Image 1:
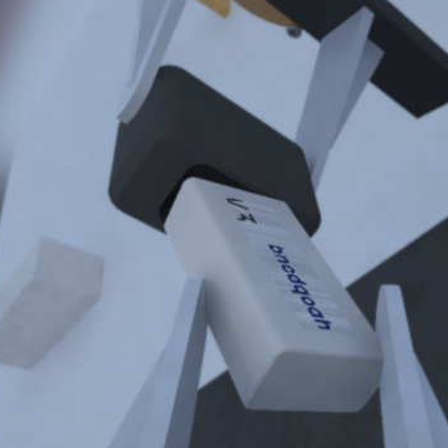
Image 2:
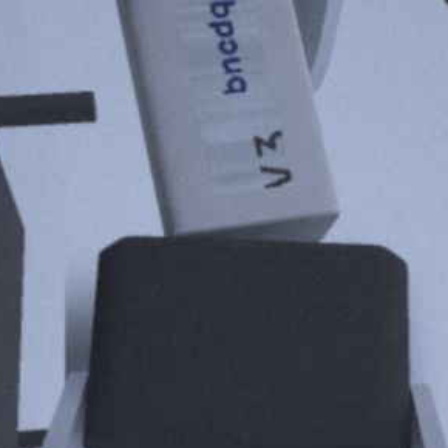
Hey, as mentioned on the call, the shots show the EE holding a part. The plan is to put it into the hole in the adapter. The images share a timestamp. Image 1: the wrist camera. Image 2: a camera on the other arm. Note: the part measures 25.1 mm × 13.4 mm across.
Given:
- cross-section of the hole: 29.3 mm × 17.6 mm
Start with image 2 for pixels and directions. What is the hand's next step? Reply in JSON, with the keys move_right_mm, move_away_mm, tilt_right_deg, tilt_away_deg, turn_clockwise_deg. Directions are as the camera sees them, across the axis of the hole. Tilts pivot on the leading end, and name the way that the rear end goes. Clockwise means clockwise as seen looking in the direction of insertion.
{"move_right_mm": -3.1, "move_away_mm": 2.6, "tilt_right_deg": 14, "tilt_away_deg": 8, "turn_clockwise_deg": 8}
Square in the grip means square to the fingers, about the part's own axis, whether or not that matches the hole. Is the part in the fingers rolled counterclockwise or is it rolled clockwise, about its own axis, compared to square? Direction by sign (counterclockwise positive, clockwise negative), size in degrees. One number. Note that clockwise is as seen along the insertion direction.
-29
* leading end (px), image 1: (227, 215)
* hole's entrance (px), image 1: (231, 220)
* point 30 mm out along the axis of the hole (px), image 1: (240, 313)
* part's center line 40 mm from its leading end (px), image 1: (302, 347)
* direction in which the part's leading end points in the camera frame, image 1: [-0.40, -0.65, 0.64]
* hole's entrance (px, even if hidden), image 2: (232, 269)
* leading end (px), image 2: (253, 239)
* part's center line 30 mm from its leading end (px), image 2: (213, 54)
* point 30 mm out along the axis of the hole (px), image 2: (239, 96)
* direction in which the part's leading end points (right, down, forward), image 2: [0.21, 0.97, -0.10]
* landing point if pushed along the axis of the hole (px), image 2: (253, 262)
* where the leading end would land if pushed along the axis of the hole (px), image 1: (226, 206)
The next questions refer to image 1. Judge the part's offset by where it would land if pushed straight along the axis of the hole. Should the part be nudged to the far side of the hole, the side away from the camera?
Yes
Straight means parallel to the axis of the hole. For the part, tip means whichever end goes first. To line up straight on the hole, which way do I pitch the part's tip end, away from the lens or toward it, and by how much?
Away from the lens, 3°
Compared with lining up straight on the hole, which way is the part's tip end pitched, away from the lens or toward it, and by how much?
Toward the lens, 3°
